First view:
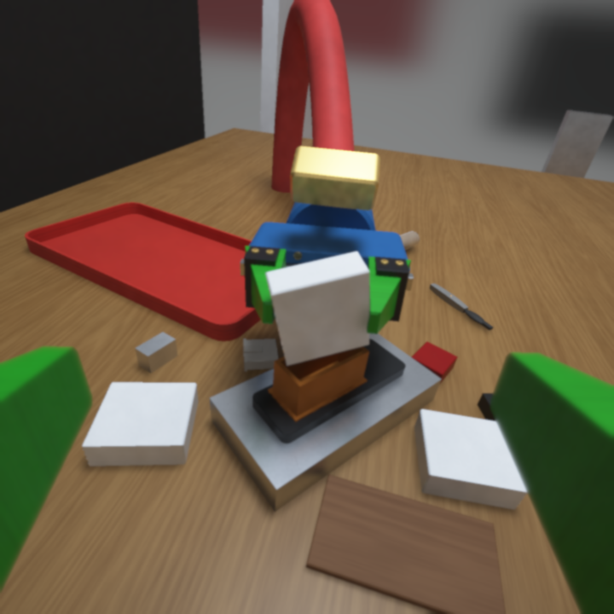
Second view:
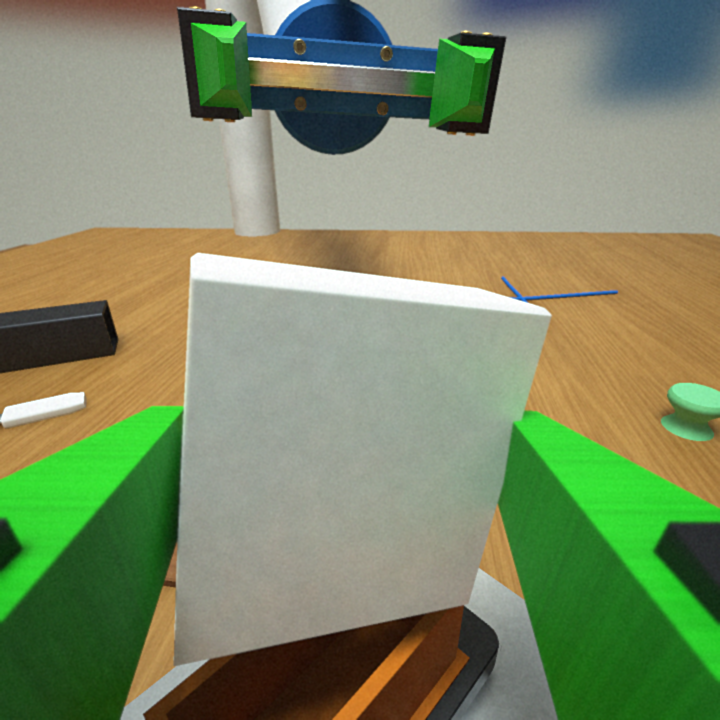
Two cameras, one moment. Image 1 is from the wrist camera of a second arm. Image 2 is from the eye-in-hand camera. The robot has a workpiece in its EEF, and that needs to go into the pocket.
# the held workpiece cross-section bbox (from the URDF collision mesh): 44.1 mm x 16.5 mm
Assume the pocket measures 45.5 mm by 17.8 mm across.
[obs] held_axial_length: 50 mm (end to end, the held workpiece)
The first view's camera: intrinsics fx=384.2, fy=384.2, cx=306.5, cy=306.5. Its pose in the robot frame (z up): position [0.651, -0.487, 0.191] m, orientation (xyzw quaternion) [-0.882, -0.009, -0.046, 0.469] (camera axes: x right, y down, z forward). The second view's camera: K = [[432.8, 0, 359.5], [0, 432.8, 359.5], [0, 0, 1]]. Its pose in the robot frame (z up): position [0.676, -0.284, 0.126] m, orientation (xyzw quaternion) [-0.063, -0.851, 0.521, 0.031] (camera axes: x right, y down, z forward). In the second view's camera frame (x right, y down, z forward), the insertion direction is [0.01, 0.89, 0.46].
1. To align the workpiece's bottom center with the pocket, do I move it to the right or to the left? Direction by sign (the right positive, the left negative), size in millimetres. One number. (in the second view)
-0.8
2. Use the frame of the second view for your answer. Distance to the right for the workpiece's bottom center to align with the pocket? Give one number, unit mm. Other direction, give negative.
-0.8
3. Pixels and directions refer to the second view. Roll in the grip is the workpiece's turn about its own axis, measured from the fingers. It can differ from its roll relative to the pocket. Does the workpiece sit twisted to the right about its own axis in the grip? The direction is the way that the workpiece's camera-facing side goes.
Yes
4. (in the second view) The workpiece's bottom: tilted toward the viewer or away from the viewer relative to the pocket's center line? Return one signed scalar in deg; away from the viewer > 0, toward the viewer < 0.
-9
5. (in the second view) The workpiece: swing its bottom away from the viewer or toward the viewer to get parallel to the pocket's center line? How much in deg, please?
Away, 9 degrees
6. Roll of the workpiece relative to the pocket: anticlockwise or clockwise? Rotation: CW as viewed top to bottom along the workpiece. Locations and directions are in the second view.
Clockwise
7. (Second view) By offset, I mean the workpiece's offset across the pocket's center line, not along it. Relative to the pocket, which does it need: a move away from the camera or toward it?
toward
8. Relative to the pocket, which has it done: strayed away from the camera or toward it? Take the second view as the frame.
away
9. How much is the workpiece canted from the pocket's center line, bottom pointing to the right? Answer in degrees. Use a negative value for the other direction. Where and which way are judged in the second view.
-11
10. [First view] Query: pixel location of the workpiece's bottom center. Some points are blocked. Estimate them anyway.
(324, 344)
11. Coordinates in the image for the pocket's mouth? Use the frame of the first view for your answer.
(323, 355)
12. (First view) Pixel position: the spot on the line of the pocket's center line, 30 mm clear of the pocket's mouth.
(330, 311)
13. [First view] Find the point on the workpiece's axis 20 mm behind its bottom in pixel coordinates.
(321, 318)
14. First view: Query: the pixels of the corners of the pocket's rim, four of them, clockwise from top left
(280, 361), (342, 333), (363, 350), (300, 381)
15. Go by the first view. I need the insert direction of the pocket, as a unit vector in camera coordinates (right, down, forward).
[-0.09, 0.83, 0.56]
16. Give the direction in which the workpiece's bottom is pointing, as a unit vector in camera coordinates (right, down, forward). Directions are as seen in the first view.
[0.10, 0.72, 0.68]
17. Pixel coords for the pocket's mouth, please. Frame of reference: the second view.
(323, 643)
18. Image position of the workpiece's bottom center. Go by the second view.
(324, 589)
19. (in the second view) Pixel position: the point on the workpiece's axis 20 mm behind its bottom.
(342, 481)
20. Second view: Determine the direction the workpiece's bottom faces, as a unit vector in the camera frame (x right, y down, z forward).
[-0.16, 0.95, 0.28]
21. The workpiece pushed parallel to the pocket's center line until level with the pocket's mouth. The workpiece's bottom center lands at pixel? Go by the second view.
(327, 628)
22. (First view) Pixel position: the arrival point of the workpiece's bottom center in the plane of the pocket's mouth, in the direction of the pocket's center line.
(322, 358)
